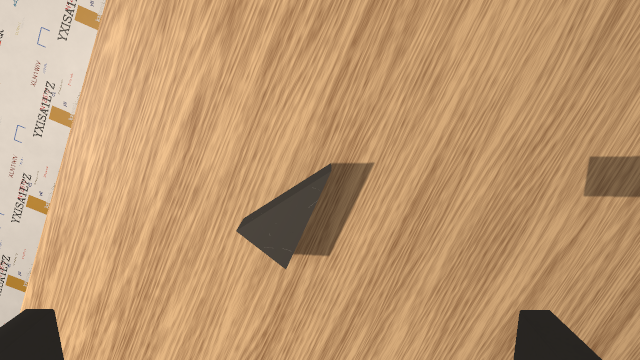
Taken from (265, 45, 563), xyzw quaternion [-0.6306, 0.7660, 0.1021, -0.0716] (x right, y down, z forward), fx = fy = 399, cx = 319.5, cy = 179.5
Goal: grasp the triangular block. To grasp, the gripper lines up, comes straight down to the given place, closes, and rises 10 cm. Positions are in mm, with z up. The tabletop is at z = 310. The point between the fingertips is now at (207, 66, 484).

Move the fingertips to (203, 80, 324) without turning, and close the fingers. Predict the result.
It's held firmly, and lifts cleanly.

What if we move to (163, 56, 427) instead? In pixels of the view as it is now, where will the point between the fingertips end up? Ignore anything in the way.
(348, 345)

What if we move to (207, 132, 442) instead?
(112, 299)
